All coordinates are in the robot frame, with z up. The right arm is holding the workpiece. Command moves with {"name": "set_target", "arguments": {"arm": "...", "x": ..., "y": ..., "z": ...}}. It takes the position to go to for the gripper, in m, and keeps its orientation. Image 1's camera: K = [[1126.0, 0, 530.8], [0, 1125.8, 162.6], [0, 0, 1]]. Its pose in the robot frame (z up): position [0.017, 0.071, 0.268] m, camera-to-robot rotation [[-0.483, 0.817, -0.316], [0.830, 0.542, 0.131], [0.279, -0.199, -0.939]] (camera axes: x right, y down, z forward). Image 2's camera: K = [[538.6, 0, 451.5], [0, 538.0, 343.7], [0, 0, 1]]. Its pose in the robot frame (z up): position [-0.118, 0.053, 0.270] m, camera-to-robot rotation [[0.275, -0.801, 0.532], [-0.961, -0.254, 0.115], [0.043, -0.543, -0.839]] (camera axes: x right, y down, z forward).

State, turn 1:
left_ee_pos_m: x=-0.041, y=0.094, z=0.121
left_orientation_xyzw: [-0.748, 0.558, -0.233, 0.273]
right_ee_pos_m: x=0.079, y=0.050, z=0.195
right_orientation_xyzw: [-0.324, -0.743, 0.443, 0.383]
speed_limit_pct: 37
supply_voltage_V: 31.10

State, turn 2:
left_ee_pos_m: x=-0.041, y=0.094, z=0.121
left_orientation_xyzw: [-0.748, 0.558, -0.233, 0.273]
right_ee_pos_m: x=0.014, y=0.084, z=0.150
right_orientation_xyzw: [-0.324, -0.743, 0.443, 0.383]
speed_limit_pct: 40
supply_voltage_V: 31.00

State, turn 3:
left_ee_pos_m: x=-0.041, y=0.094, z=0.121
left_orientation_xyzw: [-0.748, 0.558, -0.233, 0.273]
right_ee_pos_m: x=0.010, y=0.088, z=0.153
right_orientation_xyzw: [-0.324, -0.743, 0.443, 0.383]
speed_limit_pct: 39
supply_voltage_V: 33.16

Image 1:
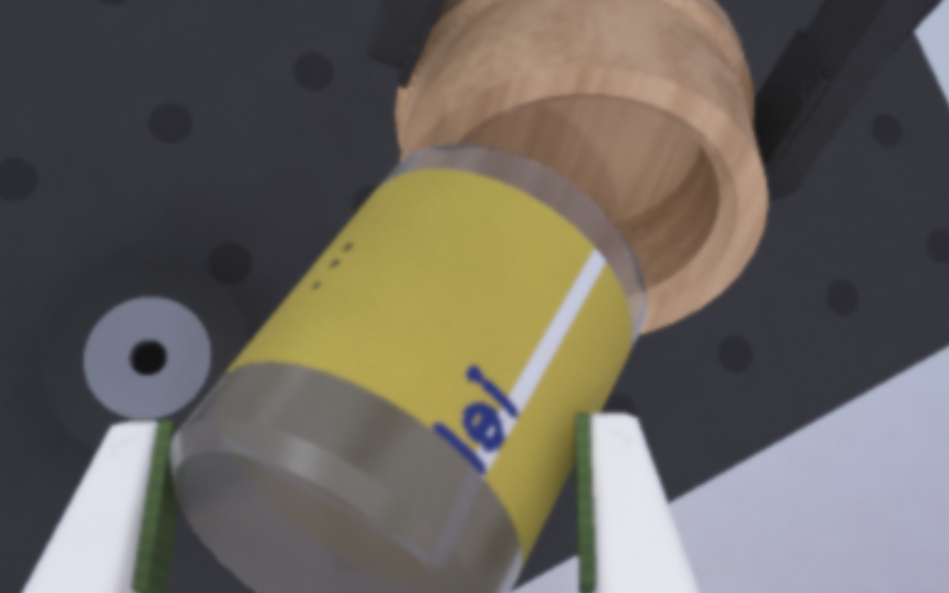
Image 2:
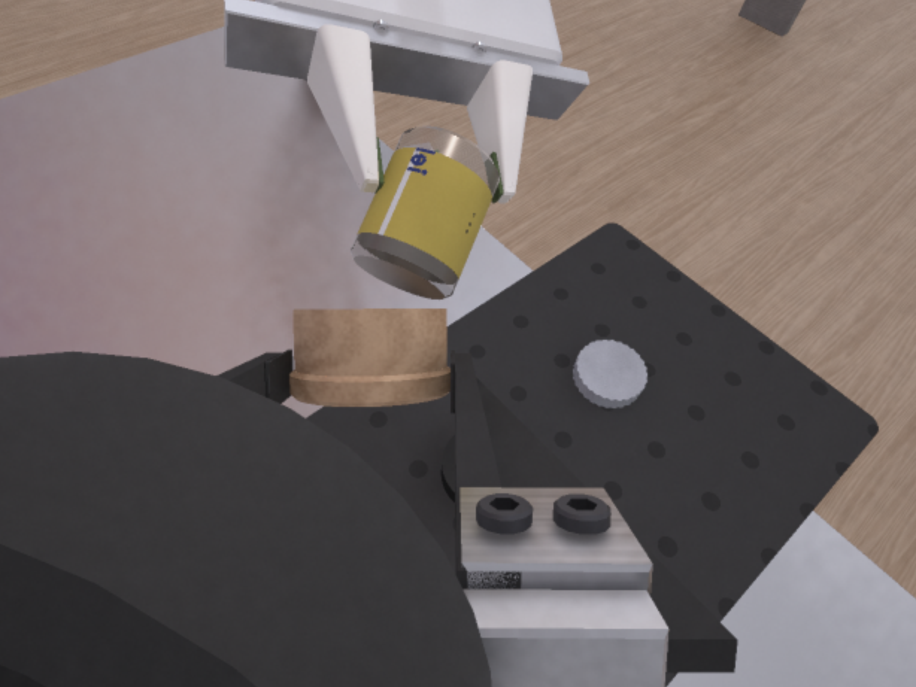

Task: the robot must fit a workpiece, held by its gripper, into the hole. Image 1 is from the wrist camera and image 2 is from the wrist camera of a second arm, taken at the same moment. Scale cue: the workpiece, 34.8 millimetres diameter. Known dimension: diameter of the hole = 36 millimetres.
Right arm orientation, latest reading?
[-0.324, -0.743, 0.443, 0.383]
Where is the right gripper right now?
x=0.010, y=0.088, z=0.153
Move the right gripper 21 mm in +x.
{"name": "set_target", "arguments": {"arm": "right", "x": 0.031, "y": 0.088, "z": 0.153}}
